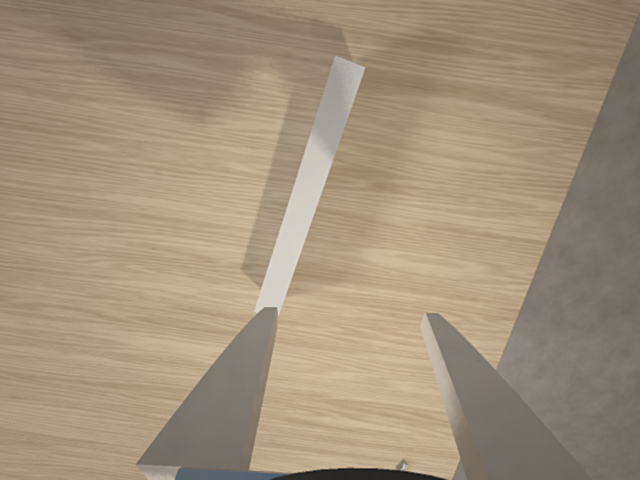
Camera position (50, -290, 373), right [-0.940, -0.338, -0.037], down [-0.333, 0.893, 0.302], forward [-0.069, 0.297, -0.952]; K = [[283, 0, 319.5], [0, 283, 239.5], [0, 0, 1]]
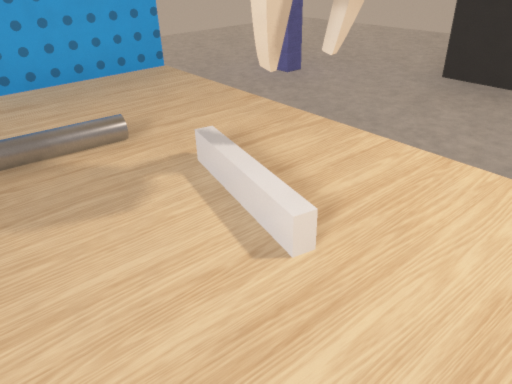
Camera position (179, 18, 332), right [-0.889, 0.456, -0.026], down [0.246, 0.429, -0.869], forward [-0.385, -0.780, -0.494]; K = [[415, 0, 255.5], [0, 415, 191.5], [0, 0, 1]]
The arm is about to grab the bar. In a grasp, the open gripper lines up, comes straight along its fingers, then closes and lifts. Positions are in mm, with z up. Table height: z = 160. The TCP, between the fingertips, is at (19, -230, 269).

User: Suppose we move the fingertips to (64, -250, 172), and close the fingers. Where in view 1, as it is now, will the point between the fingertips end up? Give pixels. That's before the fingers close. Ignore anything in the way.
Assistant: (293, 198)

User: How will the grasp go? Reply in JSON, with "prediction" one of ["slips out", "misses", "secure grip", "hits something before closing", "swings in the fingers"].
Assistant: {"prediction": "secure grip"}
